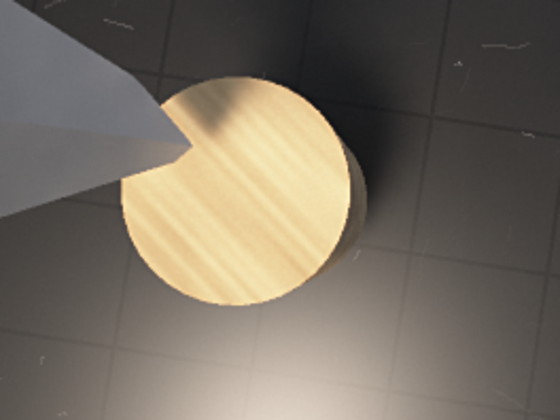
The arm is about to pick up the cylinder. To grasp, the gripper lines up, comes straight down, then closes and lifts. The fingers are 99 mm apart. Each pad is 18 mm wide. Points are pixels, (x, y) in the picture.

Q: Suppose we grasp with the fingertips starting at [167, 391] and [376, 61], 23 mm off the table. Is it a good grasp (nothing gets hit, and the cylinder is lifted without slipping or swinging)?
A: Yes.
